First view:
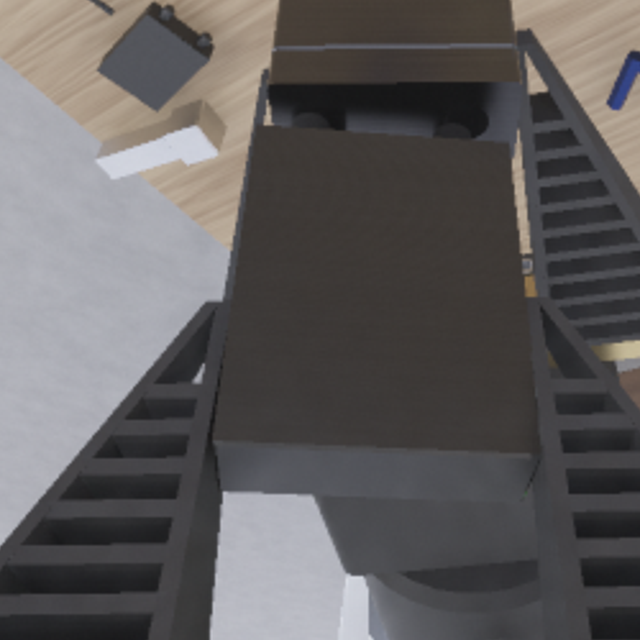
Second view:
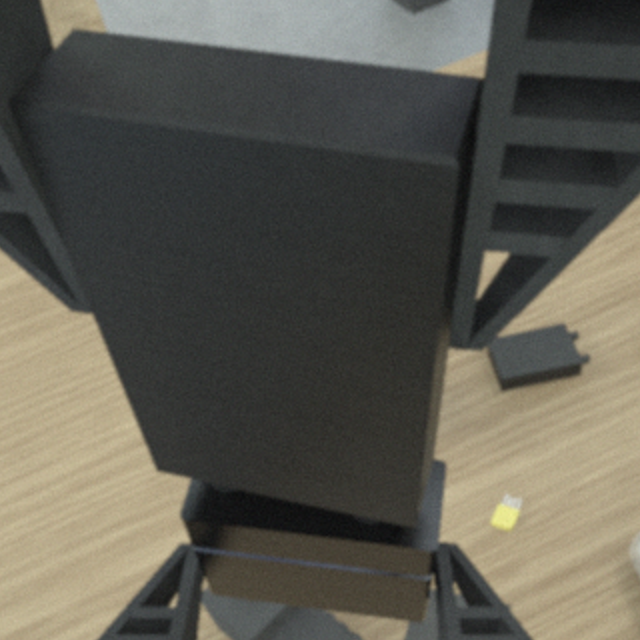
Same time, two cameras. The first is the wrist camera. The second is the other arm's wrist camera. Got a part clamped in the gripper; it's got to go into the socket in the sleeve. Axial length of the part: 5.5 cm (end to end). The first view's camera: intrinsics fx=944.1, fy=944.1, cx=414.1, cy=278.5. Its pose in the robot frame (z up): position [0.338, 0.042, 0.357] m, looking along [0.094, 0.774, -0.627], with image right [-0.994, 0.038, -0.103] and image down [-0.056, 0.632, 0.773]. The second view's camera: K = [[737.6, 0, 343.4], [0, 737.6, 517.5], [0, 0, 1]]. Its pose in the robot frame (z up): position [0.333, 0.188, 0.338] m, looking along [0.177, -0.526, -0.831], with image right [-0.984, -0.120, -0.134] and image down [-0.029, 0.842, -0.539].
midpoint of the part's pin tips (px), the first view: [381, 129]
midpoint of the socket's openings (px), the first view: [395, 123]
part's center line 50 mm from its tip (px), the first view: [376, 437]
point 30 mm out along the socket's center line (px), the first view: [395, 288]
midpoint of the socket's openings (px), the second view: [315, 489]
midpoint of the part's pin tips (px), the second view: [299, 493]
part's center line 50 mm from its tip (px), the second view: [253, 146]
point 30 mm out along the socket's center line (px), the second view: [299, 327]
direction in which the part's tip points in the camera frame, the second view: [0.02, 0.53, 0.85]
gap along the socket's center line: 0.1 mm
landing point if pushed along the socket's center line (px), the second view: [299, 493]
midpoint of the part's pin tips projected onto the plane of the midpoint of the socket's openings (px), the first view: [381, 129]
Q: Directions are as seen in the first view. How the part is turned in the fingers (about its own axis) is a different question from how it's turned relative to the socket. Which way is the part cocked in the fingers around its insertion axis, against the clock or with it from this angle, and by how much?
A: With the clock, 6°
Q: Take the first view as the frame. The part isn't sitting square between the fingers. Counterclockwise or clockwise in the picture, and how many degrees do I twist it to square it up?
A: Counterclockwise, 6°
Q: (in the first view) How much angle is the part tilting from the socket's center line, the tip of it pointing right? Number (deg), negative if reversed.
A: 0
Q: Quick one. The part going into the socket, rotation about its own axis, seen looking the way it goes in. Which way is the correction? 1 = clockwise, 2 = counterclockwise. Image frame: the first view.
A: 2
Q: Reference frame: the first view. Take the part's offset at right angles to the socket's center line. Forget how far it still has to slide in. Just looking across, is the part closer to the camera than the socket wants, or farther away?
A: farther away
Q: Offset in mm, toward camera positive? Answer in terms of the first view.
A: -1.1 mm
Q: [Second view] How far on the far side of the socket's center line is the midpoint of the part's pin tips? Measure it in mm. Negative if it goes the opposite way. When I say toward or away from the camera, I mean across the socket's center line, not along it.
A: -0.4
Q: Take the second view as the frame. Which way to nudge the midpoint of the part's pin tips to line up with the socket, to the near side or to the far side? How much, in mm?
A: far side, 0.4 mm
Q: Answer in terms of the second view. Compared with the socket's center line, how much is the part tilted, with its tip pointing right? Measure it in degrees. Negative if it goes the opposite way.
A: 0
